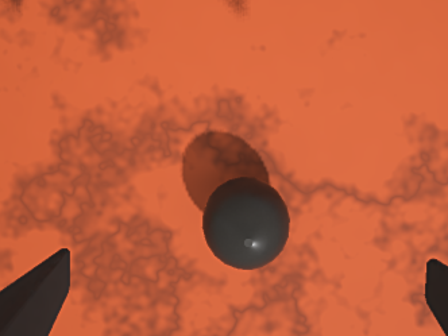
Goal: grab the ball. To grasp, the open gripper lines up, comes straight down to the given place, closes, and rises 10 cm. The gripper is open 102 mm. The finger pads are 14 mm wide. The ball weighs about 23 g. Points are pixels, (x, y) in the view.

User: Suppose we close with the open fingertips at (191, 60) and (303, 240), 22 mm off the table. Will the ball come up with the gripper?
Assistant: No
